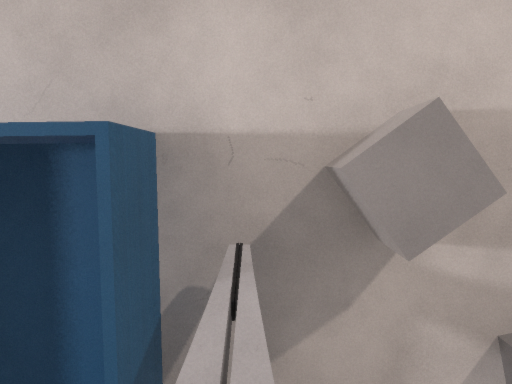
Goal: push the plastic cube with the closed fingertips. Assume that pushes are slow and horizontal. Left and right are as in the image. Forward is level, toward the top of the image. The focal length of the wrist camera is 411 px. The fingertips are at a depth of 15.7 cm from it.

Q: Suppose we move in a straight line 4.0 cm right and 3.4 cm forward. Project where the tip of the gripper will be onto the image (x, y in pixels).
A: (347, 162)

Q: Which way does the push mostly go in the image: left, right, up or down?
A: right

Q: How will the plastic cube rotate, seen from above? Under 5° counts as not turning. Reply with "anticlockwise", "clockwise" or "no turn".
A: clockwise
